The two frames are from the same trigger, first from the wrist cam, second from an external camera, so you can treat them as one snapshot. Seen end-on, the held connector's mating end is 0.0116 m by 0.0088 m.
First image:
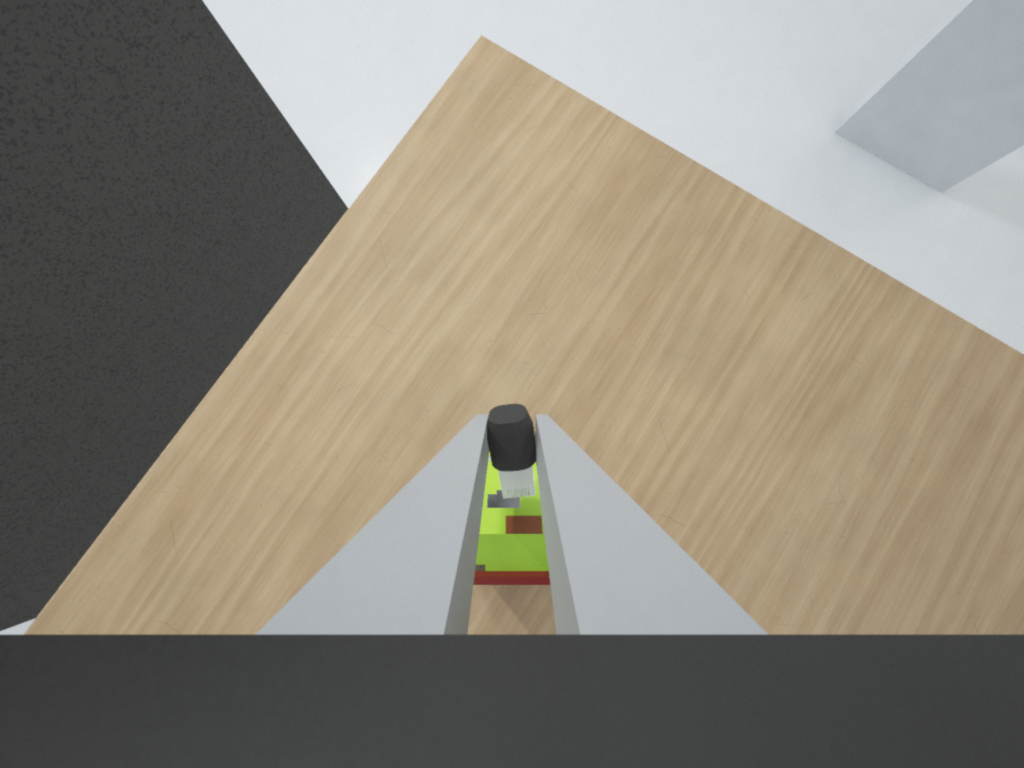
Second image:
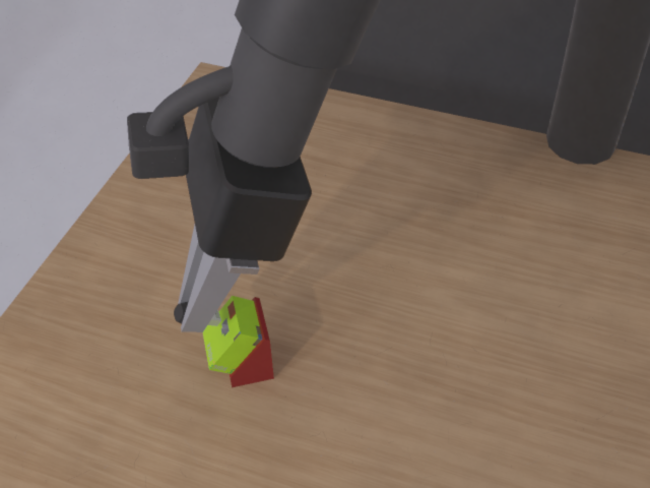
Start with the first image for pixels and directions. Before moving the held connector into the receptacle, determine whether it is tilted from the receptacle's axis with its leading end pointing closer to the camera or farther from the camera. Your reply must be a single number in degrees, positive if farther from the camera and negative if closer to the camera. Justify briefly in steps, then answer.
Leading end at (519, 491)
30 mm back along its center line: (508, 422)
If it were straight, that would be at (520, 421)
The difference has a component of 0.5 px farther from the camera
At about 1.7 px/mm, that's 0.5 / 1.7 = 0.3 mm
Its back end leans asin(0.3 / 30) = 1° that way, so its leading end points closer to the camera
Final answer: -1

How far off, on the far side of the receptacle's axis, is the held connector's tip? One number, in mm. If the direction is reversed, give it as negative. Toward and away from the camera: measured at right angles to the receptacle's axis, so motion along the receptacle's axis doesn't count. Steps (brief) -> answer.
The first image: leading end at (519, 491), receptacle at (503, 501)
The second image: leading end at (217, 317), receptacle at (225, 327)
Let g be the gap along the axis, d the offset away from the first image's camera, and s the offset to the right in the first image
s ≈ 5.8 mm
In the first image it looks 3.4 mm out along the axis: 0.72 g + 0.7 d - 0.02 s = 3.4
In the second image it looks -5.8 mm across the axis (down is positive): 0.69 d - 0.72 s = -5.8
Solving: g = 7.2 mm, d = -2.4 mm
Final answer: -2.4

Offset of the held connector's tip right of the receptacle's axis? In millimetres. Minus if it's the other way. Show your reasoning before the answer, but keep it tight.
Leading end at (519, 491), receptacle at (503, 501)
Gap along the axis ≈ 7.2 mm
Pushed straight in, it lands at (519, 505)
Its miss has a component of 15.6 px right
Scale that way ≈ 2.69 px/mm
Offset = 15.6 / 2.69 = 5.8 mm
Final answer: 5.8

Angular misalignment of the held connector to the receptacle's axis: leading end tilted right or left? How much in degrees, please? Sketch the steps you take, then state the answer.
Leading end at (519, 491)
30 mm back along its center line: (508, 422)
If it were straight, that would be at (520, 421)
The difference has a component of 11.1 px left
At about 3.04 px/mm, that's 11.1 / 3.04 = 3.7 mm
Its back end leans asin(3.7 / 30) = 7° that way, so its leading end points right
Final answer: right, 7°

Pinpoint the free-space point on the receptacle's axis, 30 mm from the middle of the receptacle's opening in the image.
(502, 435)

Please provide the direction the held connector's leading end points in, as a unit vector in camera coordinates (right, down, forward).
[0.12, 0.87, 0.47]

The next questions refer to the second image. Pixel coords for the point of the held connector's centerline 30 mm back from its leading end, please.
(182, 313)

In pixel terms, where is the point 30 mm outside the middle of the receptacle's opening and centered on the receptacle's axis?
(189, 319)

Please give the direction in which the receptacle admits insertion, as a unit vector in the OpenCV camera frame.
[0.79, 0.25, 0.56]

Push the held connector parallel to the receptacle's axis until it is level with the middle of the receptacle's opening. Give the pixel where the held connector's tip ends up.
(225, 319)
